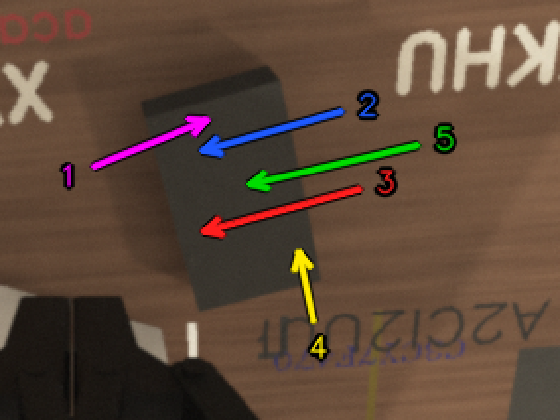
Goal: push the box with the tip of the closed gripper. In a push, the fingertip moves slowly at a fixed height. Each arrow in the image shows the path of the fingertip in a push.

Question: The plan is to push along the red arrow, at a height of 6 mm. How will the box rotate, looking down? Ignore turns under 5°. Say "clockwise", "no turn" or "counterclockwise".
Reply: clockwise
